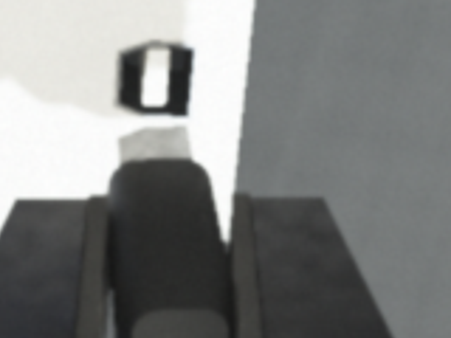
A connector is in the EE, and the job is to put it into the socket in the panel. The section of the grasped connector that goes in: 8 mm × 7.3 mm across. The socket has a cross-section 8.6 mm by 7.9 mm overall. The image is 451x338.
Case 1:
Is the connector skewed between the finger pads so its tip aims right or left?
left
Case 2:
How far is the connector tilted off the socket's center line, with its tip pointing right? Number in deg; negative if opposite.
-1.2
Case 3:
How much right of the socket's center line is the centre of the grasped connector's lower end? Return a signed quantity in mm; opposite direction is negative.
-1
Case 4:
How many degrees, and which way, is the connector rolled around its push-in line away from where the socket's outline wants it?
4.4° counterclockwise.
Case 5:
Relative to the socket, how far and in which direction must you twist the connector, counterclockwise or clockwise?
Twist it 4.4° clockwise.
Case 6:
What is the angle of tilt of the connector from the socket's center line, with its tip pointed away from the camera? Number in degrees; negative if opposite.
+3.4
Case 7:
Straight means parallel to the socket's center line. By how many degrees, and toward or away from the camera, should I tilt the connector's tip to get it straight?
3.4 degrees, toward the camera.
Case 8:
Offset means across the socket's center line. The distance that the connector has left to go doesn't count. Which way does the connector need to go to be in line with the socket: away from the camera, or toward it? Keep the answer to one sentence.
It needs to go toward the camera.
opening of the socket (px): [156, 80]
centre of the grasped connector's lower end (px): [151, 159]
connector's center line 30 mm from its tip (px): [172, 302]
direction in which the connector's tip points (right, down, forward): [-0.07, -0.39, 0.92]
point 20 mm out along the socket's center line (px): [165, 169]
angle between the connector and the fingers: 3.9 degrees
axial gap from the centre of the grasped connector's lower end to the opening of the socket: 12 mm
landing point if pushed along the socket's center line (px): [147, 108]
